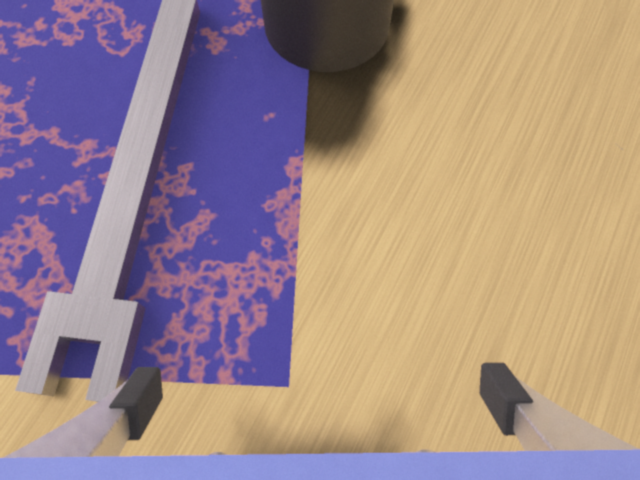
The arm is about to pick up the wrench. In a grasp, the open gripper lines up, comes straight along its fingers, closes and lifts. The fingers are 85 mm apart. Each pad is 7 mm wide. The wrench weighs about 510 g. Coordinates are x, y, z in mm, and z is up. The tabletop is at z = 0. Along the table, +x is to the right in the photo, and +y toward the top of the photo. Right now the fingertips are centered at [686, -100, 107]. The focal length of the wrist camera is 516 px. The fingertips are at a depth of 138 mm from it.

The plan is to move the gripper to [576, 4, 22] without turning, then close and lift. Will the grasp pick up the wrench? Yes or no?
No
